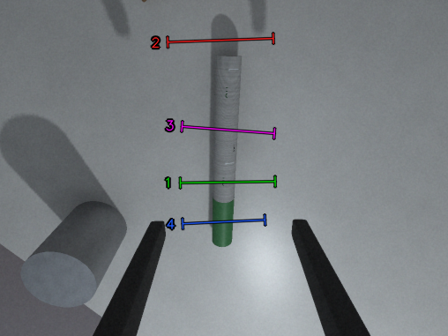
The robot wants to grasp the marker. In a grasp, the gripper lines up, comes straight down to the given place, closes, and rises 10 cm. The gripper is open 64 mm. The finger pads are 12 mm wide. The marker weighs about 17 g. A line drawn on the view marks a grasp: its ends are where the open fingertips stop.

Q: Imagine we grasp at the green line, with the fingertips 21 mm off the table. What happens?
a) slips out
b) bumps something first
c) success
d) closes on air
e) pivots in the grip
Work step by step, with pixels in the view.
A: Open fingertips: [180, 182] and [275, 181]
Way in: clear.
Between the pads: nothing. They close 4 mm short of it.
Answer: d
